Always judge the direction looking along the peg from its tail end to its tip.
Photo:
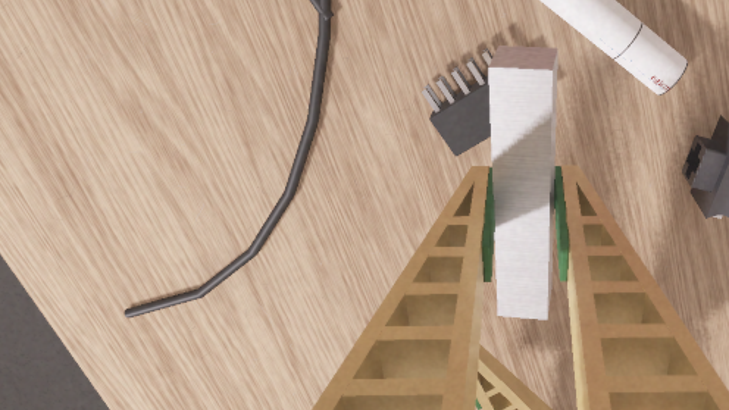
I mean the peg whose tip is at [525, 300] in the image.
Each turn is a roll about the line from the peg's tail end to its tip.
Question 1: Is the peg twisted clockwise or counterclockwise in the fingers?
clockwise
